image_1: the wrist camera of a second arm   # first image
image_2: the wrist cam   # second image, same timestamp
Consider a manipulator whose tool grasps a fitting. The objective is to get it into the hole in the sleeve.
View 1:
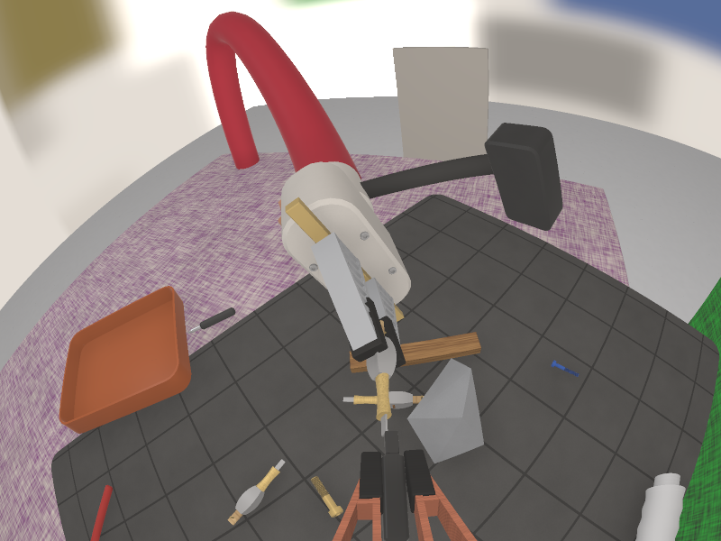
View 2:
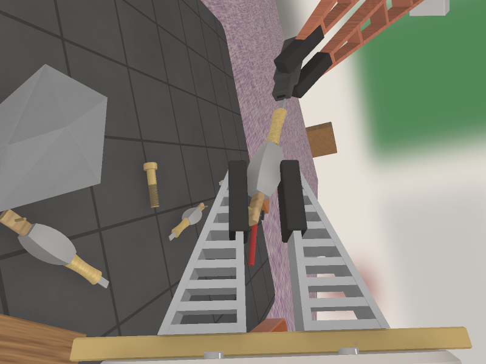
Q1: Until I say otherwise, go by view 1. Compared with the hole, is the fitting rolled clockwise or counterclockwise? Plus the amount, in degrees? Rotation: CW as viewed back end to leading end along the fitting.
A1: Hard to tell from this view: probably between 6 degrees counterclockwise and 36 degrees counterclockwise. I'd look again from closer, or from another side.
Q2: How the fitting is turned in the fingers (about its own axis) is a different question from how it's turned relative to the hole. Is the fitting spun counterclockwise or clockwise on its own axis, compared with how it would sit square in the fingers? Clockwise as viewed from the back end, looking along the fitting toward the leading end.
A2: Clockwise
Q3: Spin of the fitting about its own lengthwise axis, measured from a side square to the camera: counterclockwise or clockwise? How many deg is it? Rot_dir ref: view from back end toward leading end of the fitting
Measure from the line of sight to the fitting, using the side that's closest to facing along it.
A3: Can't tell exactly from this view: probably between 0 degrees and 46 degrees counterclockwise. A closer look or another angle would help.
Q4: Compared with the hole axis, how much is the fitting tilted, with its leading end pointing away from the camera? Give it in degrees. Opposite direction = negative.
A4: 0
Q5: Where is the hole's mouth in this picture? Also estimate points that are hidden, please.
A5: [390, 435]
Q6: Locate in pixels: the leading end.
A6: [384, 434]
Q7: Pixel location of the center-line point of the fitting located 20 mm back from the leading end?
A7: [382, 393]
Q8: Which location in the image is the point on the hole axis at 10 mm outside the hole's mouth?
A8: [389, 413]
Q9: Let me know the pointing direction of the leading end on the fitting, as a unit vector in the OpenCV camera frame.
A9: [-0.01, 0.53, -0.85]
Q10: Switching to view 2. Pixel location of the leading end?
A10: [283, 100]
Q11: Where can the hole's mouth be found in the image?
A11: [281, 96]
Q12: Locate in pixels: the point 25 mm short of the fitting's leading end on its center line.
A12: [272, 141]
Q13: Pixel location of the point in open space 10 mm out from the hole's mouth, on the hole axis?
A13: [277, 111]
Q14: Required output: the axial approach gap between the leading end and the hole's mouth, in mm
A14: 0.4
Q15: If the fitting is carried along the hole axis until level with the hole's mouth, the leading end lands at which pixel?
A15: [283, 100]
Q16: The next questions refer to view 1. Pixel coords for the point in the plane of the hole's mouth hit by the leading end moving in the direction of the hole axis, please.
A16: [384, 435]
